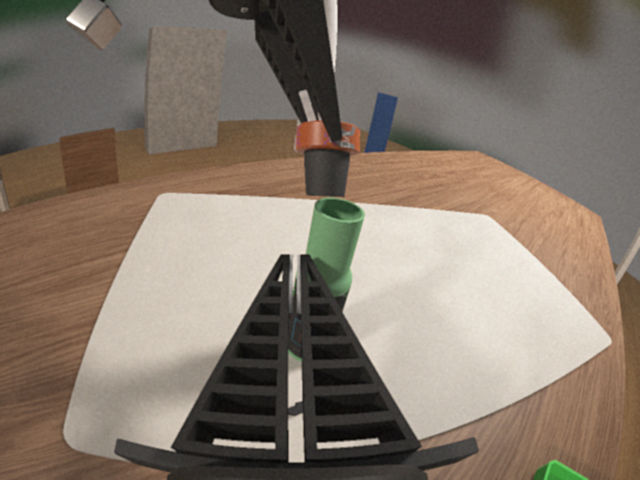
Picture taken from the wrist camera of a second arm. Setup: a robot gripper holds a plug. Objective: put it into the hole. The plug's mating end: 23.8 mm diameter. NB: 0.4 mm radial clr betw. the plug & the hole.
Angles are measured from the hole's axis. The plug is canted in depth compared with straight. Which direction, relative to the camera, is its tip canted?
Toward the camera
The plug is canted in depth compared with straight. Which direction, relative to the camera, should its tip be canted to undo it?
Away from the camera
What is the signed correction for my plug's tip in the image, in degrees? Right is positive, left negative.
-9°
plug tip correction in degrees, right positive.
-9
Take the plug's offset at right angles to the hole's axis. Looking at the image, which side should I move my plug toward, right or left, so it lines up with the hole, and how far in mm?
Right, 9 mm
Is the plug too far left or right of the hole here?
left
